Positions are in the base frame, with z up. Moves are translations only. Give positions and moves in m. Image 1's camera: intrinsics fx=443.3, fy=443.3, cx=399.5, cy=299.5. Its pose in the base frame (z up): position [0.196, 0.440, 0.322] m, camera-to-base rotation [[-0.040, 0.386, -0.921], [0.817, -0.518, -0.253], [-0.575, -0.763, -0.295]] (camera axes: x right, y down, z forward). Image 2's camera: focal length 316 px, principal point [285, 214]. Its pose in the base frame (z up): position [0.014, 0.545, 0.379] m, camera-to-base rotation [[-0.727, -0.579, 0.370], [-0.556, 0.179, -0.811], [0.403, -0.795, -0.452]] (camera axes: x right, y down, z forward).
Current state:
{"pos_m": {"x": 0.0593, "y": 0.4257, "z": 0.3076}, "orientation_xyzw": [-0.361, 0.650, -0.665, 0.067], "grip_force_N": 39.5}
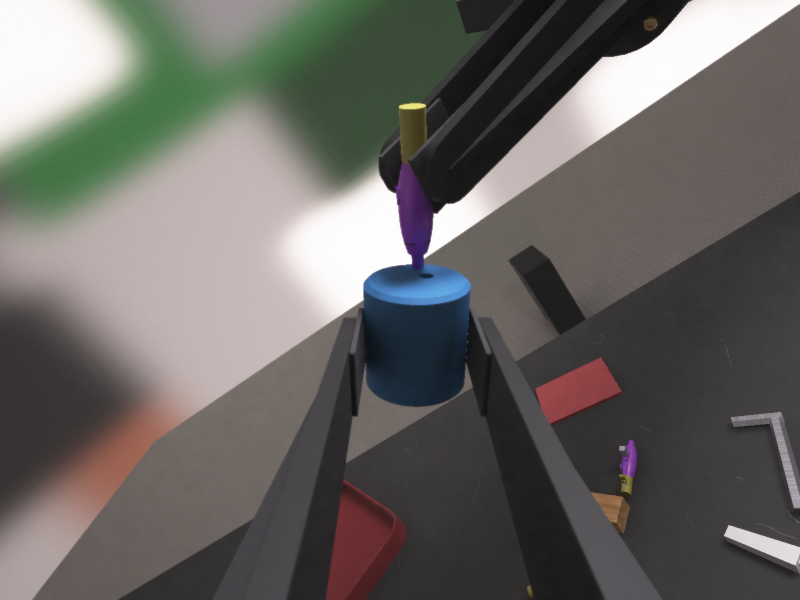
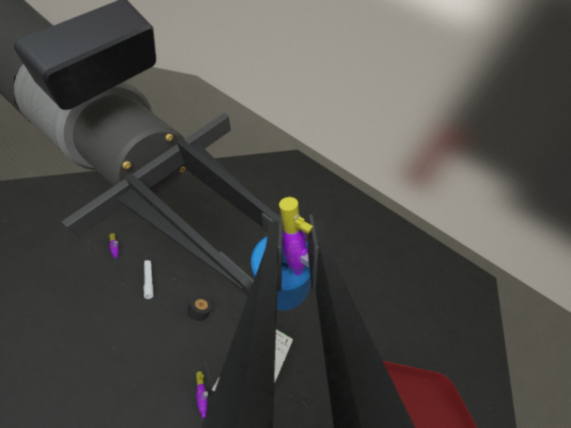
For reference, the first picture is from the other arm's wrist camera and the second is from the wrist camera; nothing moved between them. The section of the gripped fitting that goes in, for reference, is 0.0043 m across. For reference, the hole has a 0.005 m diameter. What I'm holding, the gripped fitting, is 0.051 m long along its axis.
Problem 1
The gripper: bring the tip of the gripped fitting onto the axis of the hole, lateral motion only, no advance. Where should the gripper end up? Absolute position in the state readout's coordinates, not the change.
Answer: {"x": 0.0672, "y": 0.4279, "z": 0.3060}
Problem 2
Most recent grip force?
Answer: 39.5 N
